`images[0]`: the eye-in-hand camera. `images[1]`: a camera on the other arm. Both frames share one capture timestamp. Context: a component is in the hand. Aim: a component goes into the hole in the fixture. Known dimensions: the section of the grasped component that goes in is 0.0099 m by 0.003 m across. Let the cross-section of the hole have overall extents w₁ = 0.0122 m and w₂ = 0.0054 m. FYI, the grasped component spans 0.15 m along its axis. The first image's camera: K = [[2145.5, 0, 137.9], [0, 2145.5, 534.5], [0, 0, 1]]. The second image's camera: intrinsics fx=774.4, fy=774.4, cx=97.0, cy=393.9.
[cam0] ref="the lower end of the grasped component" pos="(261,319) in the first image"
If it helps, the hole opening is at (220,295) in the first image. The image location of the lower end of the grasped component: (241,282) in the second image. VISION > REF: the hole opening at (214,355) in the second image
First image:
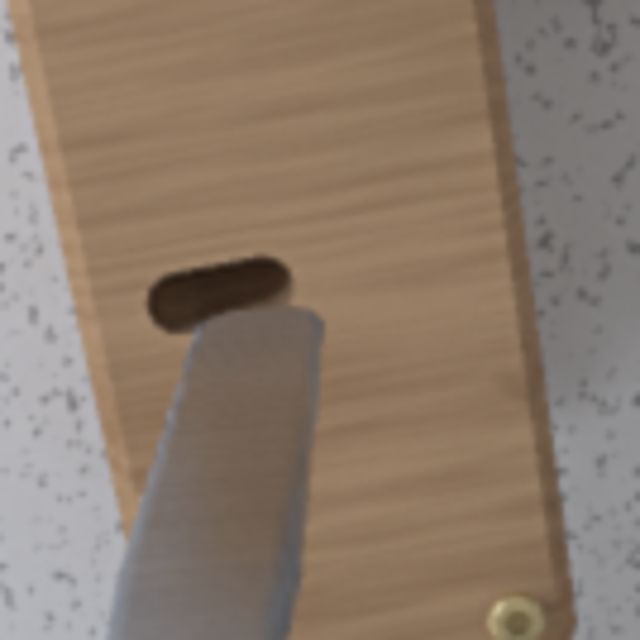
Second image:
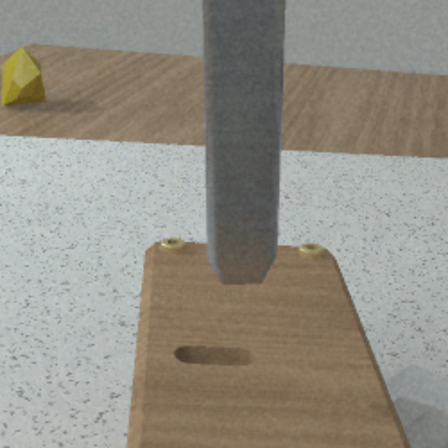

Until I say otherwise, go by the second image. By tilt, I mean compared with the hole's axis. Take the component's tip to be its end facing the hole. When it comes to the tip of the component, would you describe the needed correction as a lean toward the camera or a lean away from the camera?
Away

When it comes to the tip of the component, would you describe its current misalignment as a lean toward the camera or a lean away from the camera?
Toward

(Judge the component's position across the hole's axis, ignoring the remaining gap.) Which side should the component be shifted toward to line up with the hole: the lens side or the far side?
the lens side

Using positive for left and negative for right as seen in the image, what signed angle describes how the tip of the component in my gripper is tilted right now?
-5.7°

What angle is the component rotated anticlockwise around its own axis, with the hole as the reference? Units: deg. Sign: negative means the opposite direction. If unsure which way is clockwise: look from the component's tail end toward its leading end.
-3.4
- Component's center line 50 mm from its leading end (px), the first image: (214,550)
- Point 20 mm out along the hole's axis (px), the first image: (229,372)
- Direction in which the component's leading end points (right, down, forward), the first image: [0.10, -0.34, 0.93]
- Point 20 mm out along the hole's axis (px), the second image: (226,231)
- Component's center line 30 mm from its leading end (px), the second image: (243,58)
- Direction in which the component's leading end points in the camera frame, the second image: [0.09, 0.86, 0.50]
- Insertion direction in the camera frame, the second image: [0.00, 0.83, 0.56]
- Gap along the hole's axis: 12 mm
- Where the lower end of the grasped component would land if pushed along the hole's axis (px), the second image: (233,353)
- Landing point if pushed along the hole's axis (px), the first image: (253,276)

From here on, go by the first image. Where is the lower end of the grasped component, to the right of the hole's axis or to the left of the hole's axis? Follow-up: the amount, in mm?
Right, 3 mm
